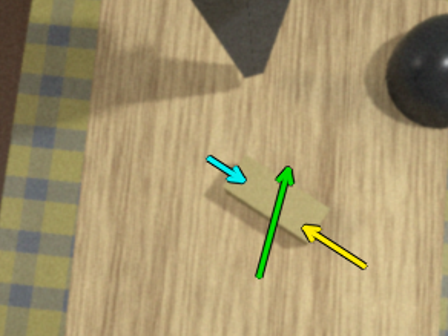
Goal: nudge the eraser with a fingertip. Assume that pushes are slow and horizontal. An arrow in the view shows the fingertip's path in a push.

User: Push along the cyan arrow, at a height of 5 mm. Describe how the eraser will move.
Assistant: It slides along with almost no turn.
